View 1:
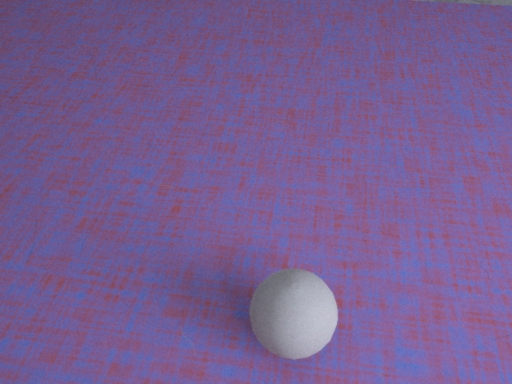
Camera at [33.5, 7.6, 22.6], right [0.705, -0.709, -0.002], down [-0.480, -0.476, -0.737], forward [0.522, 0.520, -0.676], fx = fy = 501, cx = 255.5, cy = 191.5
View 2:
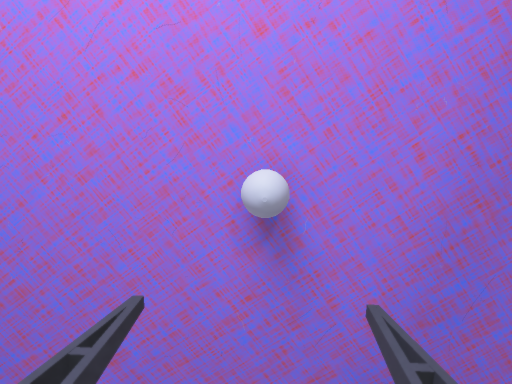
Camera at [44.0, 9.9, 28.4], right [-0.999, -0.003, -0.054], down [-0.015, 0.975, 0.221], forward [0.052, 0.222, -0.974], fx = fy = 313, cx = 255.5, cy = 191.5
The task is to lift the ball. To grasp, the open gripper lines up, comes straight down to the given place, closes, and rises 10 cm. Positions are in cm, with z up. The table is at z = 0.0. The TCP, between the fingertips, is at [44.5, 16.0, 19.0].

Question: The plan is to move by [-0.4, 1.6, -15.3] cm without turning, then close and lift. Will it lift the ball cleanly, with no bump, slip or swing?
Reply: No.

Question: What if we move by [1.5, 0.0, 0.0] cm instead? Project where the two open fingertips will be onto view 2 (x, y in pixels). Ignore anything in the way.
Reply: [100, 300] and [319, 308]

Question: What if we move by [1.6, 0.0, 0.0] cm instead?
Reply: [100, 300] and [318, 308]

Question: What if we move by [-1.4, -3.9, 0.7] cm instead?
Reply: [170, 195] and [434, 201]

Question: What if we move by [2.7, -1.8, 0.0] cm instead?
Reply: [60, 251] and [285, 258]
